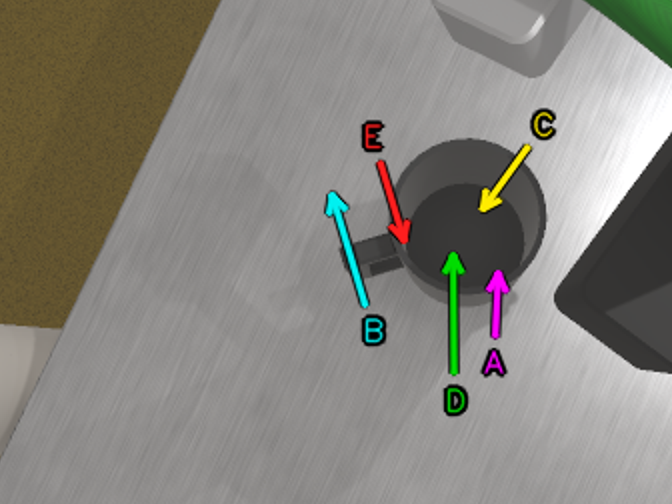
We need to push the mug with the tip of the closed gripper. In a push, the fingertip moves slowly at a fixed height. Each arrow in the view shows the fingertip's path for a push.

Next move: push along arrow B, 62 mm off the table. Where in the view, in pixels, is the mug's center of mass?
(455, 235)

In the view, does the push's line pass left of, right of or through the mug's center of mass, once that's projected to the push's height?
Left of it

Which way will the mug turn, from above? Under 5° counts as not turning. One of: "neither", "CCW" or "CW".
CW
